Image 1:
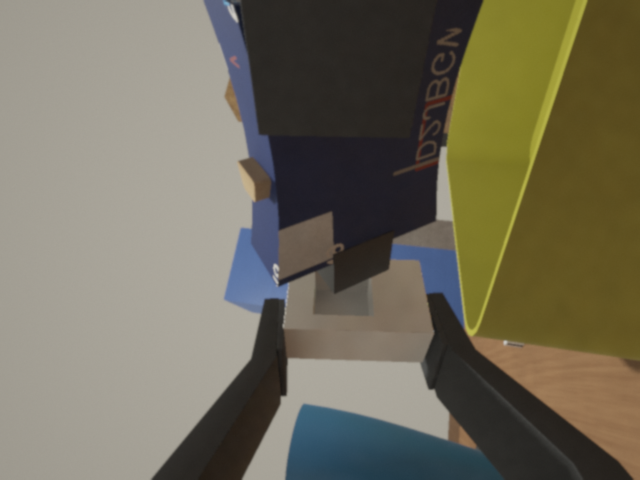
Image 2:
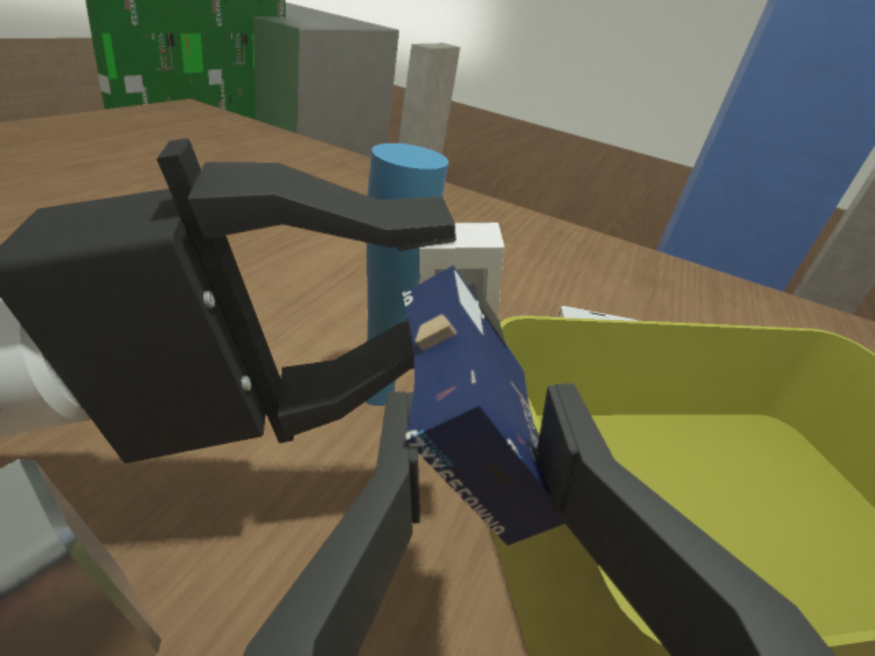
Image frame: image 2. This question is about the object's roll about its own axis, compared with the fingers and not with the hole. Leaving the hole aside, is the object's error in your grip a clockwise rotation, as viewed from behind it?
No

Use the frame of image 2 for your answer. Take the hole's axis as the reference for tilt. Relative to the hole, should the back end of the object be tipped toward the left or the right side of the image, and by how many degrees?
Toward the left side, 2.5 degrees

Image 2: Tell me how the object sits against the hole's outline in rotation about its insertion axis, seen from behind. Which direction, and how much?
Counterclockwise, 30.6 degrees

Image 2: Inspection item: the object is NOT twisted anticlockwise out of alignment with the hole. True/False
False
